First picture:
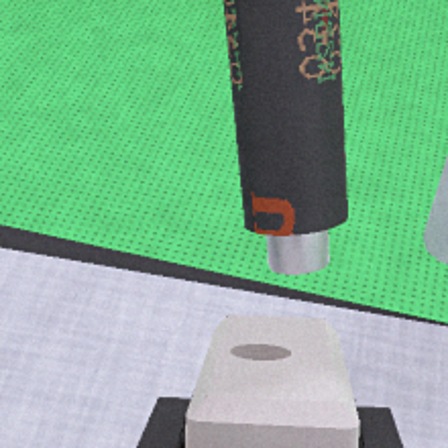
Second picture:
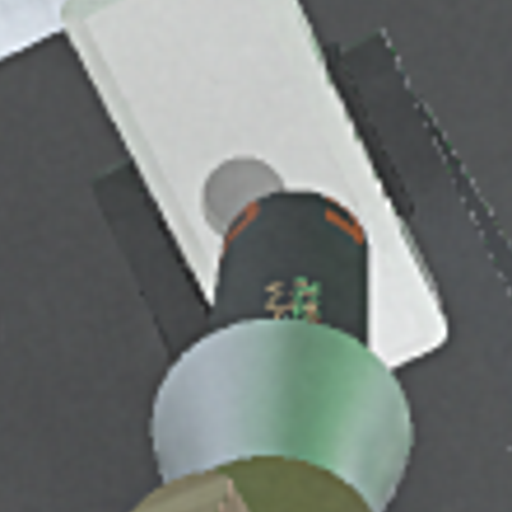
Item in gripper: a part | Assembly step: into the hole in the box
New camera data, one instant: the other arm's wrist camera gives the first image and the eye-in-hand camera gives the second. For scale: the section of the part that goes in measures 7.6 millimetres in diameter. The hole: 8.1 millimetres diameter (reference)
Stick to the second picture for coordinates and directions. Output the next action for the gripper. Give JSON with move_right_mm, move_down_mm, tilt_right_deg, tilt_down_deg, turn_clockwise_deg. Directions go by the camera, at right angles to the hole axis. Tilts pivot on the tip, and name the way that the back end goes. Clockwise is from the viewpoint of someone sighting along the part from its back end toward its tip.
{"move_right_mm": -4.9, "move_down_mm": 0.2, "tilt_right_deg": 2, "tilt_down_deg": -11, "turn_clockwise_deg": 0}
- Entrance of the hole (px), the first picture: x=260, y=352
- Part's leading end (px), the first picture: x=299, y=265
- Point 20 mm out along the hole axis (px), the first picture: x=266, y=197
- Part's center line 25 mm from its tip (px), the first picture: x=284, y=52
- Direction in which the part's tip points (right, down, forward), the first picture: [0.11, 0.90, 0.41]
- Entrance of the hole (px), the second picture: x=244, y=200
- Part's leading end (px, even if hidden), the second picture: x=297, y=231
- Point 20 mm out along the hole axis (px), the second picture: x=238, y=255
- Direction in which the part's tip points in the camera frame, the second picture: [0.09, -0.52, 0.85]
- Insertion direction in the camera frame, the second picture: [0.06, -0.35, 0.93]
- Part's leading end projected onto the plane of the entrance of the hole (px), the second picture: x=297, y=199
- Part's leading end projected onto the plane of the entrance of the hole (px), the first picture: x=294, y=357
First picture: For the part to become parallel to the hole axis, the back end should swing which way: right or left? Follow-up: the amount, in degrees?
Right, 7°
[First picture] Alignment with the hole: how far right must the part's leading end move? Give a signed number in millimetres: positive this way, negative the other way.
-4.4
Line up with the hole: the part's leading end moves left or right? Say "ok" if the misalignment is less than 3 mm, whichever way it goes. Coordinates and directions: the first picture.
Left
